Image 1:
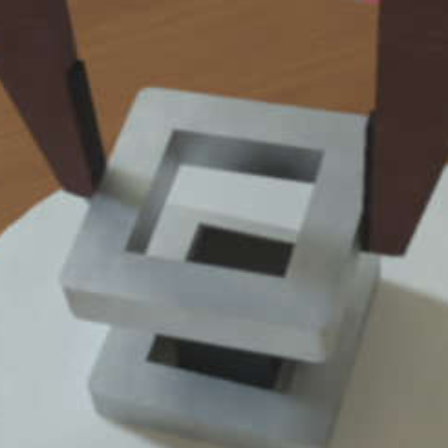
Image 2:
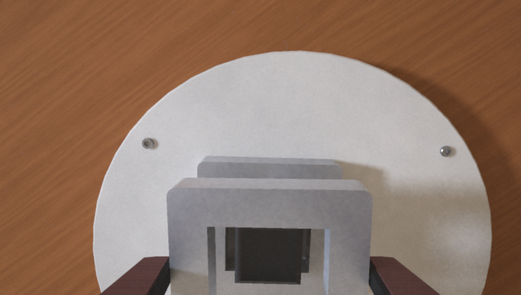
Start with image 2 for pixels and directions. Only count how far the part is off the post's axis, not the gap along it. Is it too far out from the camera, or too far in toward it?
Too far in toward the camera, 1.7 mm.
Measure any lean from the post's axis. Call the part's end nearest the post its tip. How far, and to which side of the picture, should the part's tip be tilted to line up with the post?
3° to the left
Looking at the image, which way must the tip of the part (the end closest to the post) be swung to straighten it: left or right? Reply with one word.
left
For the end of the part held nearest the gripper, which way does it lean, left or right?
left
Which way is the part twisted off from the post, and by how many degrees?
Counterclockwise, 2°
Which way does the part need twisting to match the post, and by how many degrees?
Clockwise, 2°
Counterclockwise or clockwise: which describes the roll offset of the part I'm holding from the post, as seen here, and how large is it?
Counterclockwise, 2°.
